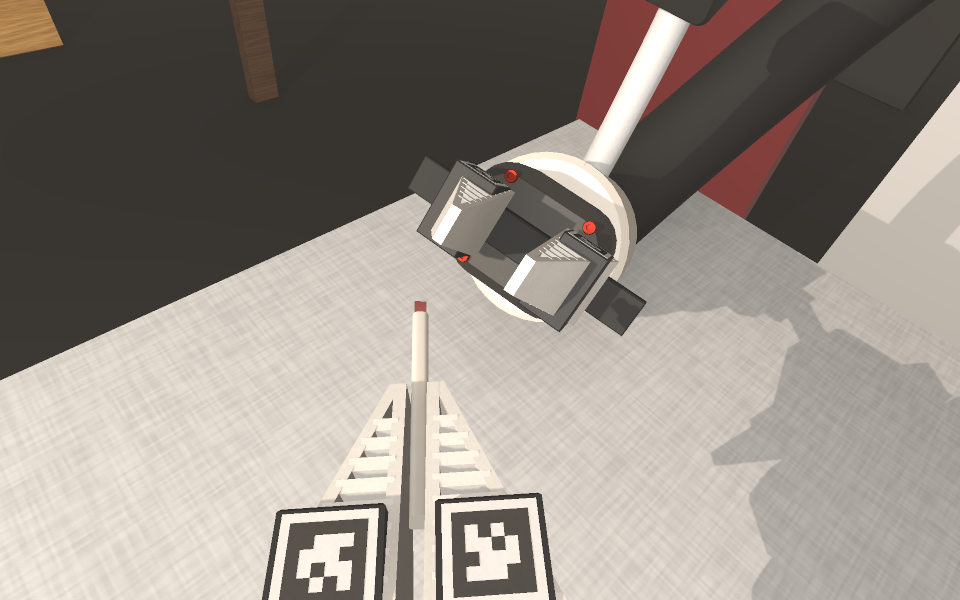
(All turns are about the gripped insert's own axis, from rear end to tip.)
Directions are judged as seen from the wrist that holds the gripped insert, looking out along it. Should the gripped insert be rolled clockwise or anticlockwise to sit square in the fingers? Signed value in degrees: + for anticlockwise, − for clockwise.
7
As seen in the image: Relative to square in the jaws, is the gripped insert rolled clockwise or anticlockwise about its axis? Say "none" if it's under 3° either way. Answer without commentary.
Clockwise
